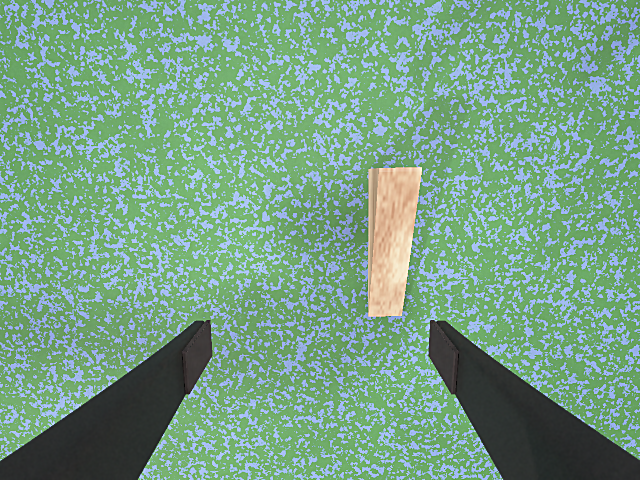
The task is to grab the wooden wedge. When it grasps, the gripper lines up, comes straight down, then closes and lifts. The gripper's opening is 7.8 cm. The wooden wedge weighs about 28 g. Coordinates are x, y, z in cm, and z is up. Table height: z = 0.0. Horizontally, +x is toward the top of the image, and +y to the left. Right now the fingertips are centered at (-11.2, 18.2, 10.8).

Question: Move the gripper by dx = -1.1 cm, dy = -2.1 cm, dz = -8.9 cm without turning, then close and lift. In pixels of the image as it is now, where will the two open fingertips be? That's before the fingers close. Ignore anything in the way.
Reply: (290, 289) and (420, 289)

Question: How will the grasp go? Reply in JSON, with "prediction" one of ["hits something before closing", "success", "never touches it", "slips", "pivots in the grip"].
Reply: {"prediction": "never touches it"}
